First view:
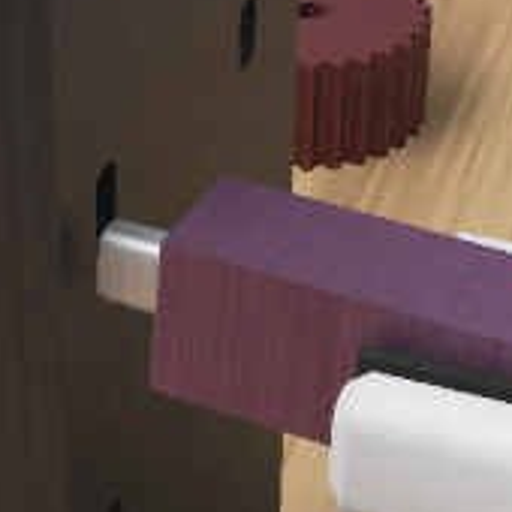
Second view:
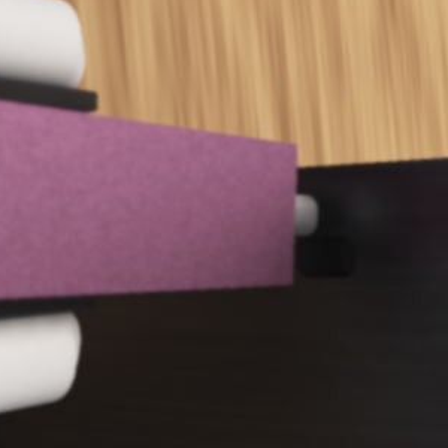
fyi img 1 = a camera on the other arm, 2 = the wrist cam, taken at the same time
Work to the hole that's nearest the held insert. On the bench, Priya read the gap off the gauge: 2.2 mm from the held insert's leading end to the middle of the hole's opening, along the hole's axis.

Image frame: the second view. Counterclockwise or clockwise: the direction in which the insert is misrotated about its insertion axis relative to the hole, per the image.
clockwise

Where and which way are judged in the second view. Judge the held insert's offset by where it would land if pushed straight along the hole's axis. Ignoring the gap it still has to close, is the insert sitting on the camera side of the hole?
No

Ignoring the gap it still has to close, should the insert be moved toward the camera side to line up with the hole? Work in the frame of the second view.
Yes

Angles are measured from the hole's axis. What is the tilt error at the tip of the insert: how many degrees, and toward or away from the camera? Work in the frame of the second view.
3° toward the camera

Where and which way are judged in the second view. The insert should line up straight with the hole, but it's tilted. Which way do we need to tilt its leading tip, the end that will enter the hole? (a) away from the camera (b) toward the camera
a

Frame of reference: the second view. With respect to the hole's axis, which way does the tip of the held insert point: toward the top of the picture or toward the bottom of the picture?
Down

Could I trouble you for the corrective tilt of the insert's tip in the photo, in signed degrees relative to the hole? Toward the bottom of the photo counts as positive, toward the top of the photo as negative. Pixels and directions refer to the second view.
-2°

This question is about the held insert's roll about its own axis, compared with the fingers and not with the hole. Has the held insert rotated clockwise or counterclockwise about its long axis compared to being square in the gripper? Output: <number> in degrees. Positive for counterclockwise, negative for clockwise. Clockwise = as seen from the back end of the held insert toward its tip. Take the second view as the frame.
0

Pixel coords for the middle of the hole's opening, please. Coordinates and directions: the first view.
[106, 203]

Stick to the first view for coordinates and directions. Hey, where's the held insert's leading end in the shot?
[107, 258]

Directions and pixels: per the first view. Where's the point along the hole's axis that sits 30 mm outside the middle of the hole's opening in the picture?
[419, 268]

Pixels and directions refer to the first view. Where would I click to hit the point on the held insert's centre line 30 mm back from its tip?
[419, 350]

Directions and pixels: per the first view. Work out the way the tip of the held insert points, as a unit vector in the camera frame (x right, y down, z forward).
[-0.86, -0.29, 0.42]

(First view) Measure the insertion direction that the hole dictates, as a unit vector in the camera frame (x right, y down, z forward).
[-0.87, -0.23, 0.43]

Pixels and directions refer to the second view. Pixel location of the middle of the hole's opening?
[325, 257]

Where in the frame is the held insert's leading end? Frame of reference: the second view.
[291, 215]

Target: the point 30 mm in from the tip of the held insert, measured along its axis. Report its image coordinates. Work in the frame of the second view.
[28, 203]

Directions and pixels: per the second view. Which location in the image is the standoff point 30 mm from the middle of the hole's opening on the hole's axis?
[91, 272]

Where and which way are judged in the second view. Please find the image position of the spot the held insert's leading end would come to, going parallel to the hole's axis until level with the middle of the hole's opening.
[303, 215]

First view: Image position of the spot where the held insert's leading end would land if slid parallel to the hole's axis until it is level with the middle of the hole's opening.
[86, 253]

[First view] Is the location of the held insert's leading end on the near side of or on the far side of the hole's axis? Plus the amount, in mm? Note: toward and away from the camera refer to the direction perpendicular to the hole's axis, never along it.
Near side, 2.2 mm

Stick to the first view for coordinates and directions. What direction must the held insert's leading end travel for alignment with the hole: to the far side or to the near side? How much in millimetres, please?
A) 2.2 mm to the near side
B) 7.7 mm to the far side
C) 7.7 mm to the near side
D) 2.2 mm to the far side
D
